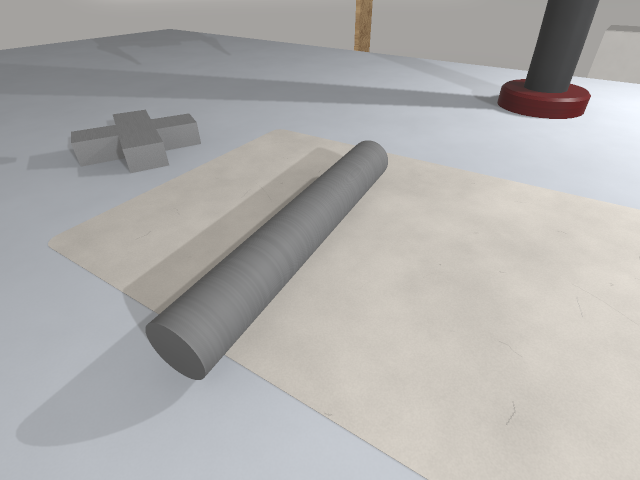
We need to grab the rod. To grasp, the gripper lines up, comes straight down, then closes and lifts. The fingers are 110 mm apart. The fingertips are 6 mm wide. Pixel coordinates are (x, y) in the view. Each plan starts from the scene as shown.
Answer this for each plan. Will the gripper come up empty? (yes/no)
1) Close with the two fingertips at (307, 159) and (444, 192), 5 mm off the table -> no
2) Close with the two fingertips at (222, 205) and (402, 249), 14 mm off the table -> no
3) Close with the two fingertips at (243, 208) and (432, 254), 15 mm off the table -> no
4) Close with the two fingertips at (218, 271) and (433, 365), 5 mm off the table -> no
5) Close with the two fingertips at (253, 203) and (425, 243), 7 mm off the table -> no
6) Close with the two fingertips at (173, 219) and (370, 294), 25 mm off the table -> yes
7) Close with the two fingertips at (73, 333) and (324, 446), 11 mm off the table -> yes
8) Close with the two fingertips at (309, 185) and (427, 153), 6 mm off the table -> yes
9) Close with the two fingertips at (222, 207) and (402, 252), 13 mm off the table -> no
